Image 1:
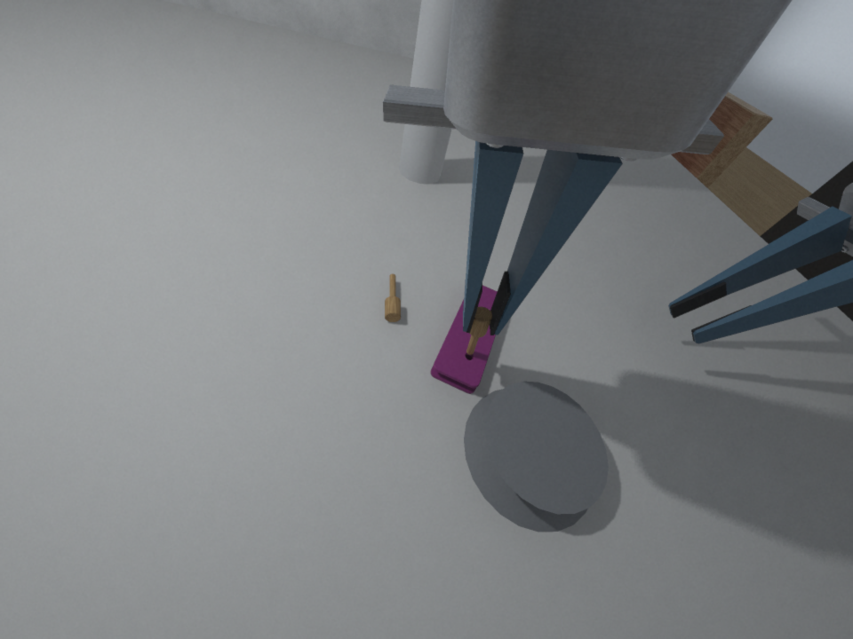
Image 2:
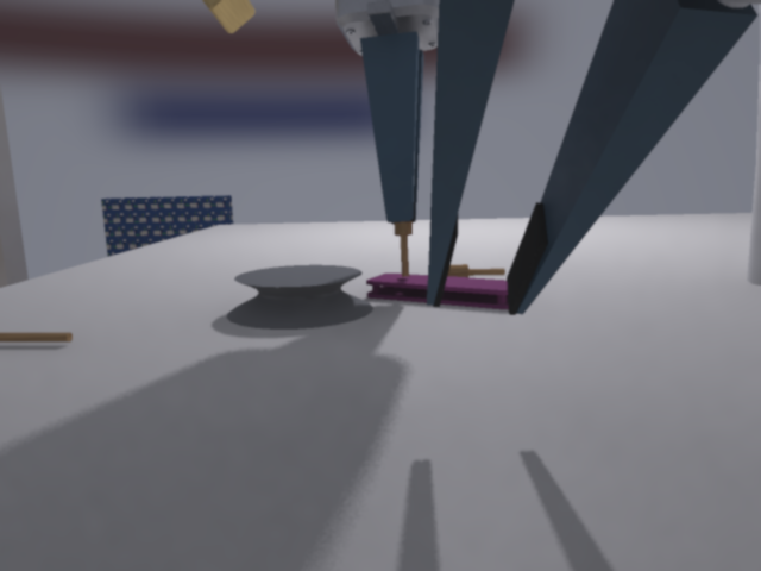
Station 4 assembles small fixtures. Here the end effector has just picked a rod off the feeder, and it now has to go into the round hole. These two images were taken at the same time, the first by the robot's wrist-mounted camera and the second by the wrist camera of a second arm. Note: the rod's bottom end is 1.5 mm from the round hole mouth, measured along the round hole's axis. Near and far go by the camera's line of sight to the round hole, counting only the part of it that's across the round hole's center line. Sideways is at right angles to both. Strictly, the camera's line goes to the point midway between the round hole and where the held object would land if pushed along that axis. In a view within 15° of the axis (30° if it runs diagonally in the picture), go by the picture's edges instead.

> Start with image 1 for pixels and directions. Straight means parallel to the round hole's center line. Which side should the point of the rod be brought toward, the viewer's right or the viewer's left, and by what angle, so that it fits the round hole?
The viewer's left, 6°
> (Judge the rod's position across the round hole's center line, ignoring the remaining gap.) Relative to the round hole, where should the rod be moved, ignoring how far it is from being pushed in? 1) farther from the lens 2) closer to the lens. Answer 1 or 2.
2
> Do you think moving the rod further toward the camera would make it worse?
No
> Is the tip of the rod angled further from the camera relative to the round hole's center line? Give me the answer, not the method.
Yes
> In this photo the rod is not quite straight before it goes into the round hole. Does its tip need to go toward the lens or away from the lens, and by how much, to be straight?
Toward the lens, 6°
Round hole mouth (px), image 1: (469, 356)
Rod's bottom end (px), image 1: (470, 351)
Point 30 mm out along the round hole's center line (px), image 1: (485, 329)
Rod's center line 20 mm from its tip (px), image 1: (475, 334)
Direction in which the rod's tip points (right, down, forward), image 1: [-0.06, 0.59, 0.81]
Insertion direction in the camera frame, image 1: [-0.20, 0.61, 0.77]
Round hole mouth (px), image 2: (401, 279)
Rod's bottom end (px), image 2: (405, 276)
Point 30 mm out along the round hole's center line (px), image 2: (400, 229)
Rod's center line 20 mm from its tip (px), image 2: (404, 243)
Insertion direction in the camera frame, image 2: [0.02, 0.98, 0.19]
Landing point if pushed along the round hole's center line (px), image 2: (405, 279)
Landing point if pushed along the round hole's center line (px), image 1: (469, 352)
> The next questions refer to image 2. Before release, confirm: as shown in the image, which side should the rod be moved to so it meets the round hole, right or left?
Left
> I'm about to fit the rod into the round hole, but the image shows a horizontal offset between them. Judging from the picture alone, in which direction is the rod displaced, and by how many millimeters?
Right, 3 mm.
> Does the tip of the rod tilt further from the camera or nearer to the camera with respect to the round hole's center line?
Nearer
